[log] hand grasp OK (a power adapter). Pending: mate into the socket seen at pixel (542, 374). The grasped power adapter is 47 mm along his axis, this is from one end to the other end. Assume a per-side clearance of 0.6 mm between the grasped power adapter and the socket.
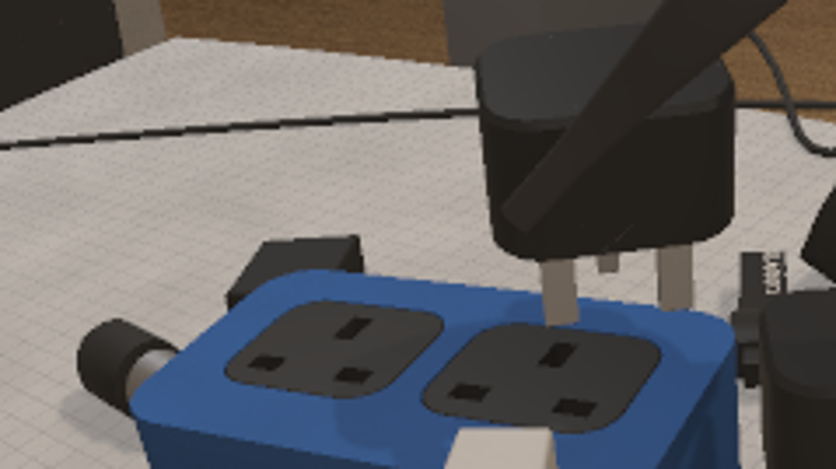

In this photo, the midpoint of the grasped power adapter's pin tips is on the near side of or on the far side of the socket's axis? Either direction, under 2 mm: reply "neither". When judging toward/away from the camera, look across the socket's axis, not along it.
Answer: far side

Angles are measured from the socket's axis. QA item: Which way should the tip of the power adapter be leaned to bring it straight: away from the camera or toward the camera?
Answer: The tip should be leaned 9° toward the camera.

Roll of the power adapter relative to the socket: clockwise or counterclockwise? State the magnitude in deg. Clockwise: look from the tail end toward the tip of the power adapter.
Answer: counterclockwise, 30 deg

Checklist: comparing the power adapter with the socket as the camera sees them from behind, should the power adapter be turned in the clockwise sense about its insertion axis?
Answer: Yes

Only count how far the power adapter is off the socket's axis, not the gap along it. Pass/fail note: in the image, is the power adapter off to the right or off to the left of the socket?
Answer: Off to the right

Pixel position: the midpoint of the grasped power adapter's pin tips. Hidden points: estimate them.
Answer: (611, 284)

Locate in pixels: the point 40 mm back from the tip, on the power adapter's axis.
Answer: (602, 103)

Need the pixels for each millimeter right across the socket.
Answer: 5.2

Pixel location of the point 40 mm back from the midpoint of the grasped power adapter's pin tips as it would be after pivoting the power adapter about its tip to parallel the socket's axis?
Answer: (594, 91)

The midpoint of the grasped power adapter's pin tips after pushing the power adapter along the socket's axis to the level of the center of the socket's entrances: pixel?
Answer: (616, 332)
